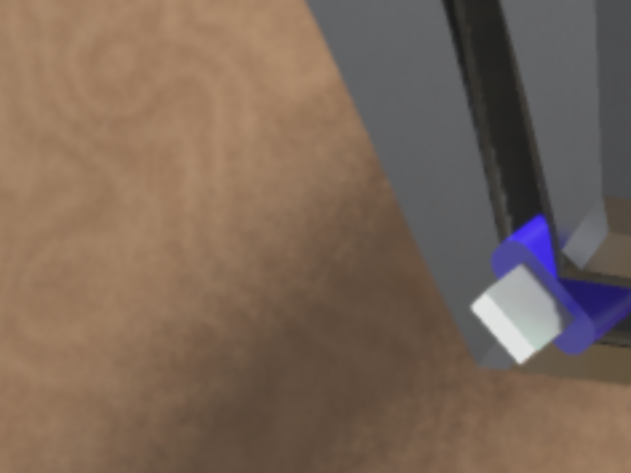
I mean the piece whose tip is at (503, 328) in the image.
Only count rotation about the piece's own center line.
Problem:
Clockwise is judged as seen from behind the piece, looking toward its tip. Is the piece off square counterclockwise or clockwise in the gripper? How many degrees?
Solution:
8° counterclockwise
